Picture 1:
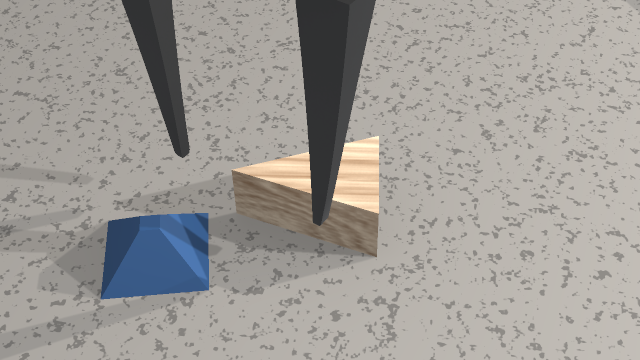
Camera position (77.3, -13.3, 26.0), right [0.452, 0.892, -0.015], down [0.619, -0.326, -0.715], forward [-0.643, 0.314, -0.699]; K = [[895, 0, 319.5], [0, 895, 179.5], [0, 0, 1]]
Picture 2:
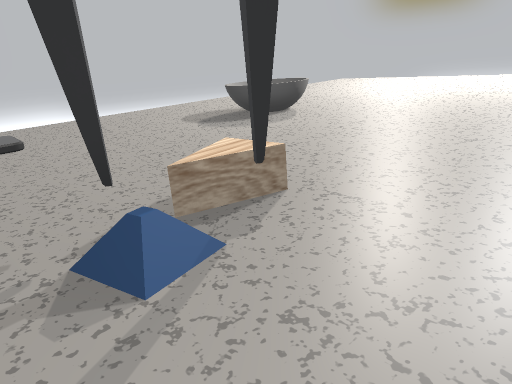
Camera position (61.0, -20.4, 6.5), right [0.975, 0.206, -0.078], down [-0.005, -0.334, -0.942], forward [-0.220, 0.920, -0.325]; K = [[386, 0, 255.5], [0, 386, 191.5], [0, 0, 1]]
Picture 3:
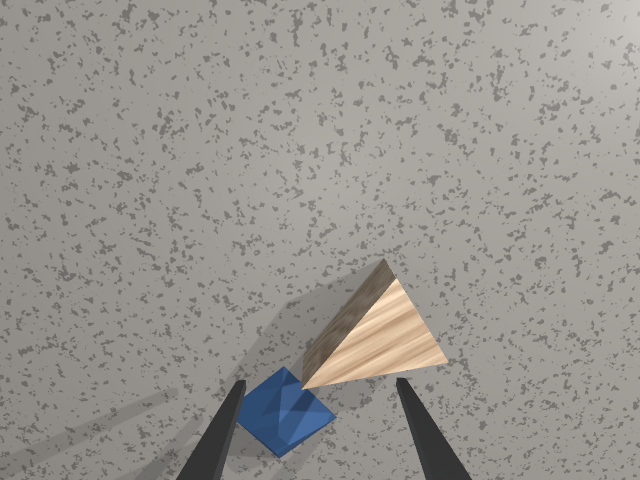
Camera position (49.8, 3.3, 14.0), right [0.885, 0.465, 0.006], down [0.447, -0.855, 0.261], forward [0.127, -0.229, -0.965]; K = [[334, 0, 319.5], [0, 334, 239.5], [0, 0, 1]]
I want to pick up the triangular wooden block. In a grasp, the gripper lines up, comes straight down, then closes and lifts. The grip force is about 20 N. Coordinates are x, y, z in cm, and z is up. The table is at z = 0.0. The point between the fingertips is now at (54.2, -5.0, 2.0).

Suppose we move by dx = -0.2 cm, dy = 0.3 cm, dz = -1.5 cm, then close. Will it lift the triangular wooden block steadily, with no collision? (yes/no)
no
